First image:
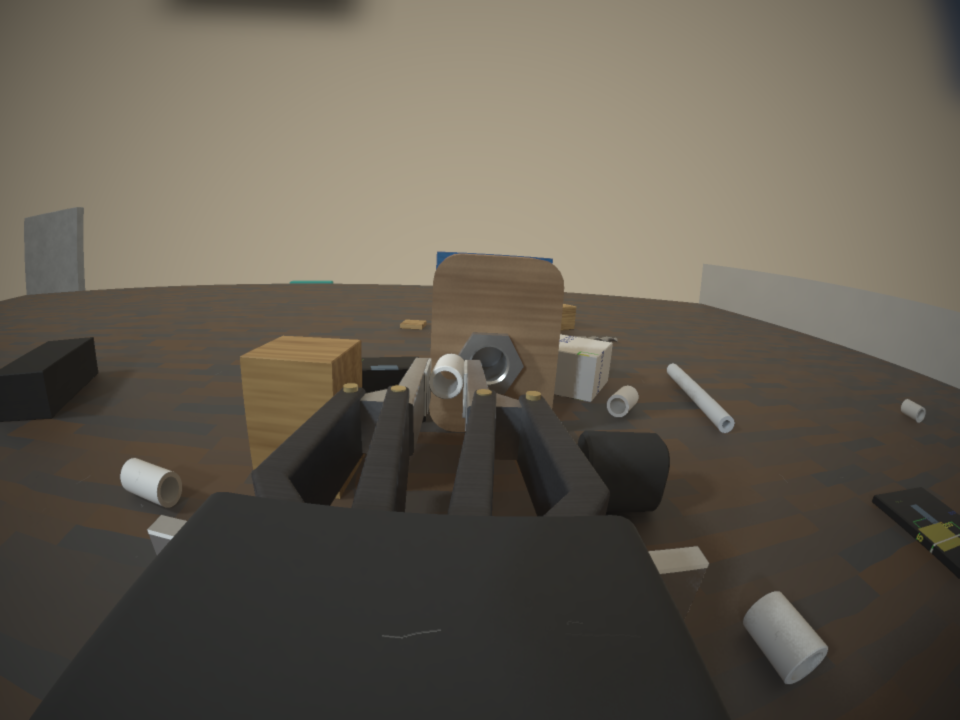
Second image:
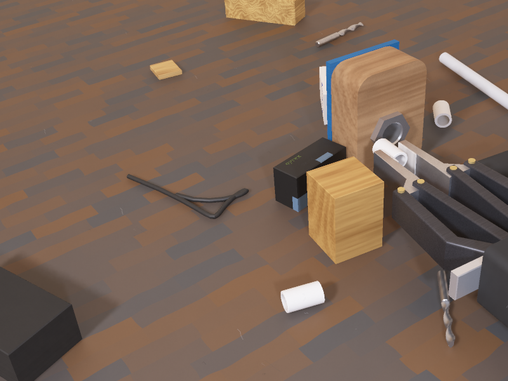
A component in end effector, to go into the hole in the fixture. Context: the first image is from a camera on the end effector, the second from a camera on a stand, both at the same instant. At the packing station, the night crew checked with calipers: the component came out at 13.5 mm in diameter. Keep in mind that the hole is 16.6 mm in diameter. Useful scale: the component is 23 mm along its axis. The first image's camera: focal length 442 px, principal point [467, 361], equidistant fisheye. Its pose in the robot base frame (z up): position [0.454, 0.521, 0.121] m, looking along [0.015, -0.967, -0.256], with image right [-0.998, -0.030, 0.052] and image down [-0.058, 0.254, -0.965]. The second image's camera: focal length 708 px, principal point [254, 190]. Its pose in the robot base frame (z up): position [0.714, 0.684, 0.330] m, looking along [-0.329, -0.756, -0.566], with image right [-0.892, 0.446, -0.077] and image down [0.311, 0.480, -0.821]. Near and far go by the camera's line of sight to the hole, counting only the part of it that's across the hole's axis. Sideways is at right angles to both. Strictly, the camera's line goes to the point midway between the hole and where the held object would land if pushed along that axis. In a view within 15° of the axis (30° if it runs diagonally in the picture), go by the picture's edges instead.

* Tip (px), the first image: [451, 368]
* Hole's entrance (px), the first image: [489, 364]
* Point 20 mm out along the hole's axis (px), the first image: [492, 377]
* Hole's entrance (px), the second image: [392, 134]
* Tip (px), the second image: [380, 147]
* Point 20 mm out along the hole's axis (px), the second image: [410, 146]
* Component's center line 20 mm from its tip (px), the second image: [397, 159]
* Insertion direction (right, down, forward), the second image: [-0.49, -0.46, 0.74]
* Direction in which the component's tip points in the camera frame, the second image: [-0.41, -0.46, 0.79]
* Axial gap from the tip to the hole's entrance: 0.85 cm
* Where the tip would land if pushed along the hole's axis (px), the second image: [373, 142]
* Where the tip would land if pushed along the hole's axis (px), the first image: [451, 363]

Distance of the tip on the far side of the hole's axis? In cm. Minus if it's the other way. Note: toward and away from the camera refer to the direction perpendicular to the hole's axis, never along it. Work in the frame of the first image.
-0.24

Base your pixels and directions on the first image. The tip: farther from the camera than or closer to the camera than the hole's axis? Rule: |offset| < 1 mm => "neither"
Closer

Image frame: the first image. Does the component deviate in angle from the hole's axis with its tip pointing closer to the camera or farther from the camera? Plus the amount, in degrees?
Farther, 3°

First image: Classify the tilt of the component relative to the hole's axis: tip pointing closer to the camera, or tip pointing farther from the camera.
Farther

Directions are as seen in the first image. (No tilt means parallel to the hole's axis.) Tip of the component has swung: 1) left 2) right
2

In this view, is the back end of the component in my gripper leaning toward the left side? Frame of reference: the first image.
Yes

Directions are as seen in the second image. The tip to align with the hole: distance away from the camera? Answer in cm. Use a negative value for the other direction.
1.23
